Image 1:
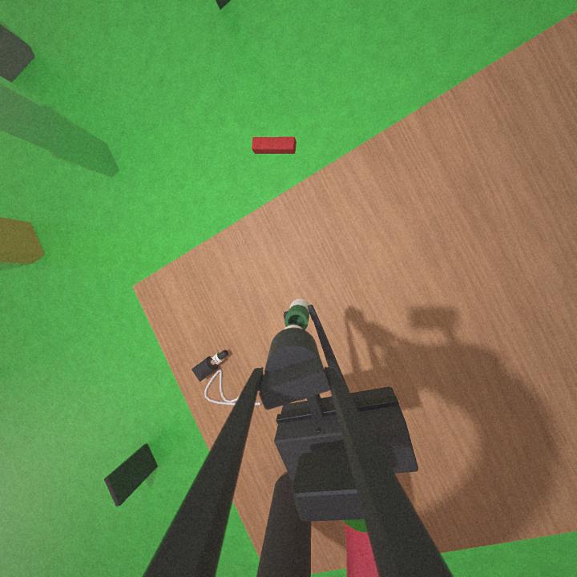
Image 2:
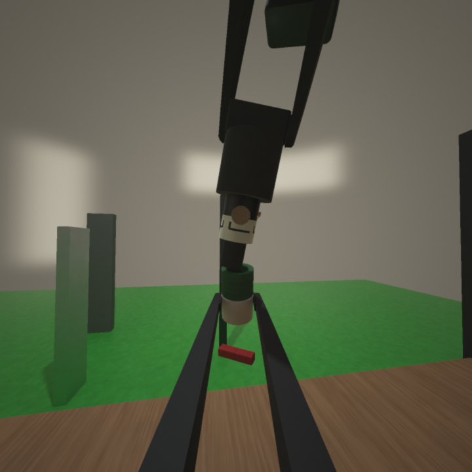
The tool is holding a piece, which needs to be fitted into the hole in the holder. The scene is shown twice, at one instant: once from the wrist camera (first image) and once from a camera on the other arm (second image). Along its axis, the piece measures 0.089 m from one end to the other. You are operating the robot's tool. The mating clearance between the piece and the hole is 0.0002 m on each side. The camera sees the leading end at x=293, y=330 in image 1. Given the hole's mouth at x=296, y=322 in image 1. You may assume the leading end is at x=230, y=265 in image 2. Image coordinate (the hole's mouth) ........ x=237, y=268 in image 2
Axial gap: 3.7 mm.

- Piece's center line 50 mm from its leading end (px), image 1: x=293, y=355
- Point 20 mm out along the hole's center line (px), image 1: x=293, y=333
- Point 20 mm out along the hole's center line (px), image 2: x=237, y=237
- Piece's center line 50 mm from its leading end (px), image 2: x=246, y=182
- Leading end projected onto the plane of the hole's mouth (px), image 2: x=230, y=271
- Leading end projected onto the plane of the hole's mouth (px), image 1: x=293, y=328

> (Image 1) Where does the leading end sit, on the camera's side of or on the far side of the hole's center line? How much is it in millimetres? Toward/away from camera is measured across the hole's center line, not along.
Far side, 6.7 mm

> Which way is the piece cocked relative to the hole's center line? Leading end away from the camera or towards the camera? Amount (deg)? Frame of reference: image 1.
Away, 11 degrees

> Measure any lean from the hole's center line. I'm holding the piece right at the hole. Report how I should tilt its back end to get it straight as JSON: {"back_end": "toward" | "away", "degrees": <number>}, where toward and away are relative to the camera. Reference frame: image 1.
{"back_end": "away", "degrees": 11}

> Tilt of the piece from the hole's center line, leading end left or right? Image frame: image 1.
Left

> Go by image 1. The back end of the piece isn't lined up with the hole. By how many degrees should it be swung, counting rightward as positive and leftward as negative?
-6°

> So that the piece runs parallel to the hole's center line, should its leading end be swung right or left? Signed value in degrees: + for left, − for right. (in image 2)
-11

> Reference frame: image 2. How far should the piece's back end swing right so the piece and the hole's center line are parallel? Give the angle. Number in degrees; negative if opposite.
-11
